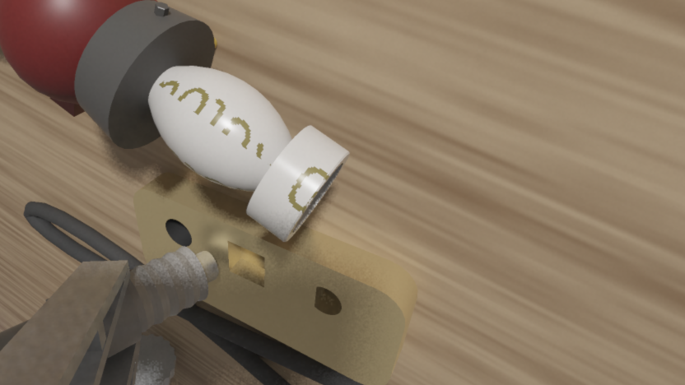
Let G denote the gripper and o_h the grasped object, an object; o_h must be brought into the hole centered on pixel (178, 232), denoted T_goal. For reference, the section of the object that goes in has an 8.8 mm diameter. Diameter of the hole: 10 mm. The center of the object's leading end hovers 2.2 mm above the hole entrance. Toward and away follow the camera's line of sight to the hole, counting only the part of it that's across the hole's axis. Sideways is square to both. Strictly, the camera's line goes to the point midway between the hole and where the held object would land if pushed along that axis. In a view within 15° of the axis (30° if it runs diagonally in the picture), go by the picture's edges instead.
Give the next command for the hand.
Tilt the object's rear end 18° down in the image and 7° toward the camera, pivoting on its tip. Shift the object 13 mm up in the image and 4 mm away from the camera. Then push it straight in.

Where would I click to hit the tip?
(210, 264)

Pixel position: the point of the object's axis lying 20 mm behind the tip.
(145, 296)

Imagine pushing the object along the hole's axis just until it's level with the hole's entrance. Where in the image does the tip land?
(214, 259)

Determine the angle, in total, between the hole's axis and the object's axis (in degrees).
20°
